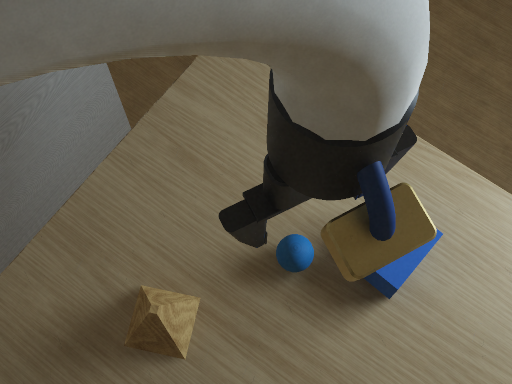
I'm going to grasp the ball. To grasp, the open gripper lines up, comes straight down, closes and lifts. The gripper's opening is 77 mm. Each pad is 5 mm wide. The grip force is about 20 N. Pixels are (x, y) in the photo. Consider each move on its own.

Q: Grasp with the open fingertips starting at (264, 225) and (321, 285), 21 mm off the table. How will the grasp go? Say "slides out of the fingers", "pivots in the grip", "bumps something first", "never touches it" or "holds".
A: holds

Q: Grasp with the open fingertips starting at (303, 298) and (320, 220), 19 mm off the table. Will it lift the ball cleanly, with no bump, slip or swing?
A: No.

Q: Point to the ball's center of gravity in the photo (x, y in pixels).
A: (294, 253)

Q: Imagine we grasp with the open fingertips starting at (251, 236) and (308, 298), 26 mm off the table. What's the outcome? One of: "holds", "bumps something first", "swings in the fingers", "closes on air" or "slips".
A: closes on air

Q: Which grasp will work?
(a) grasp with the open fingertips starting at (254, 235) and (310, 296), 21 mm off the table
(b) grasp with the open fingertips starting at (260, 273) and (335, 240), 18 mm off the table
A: (b)
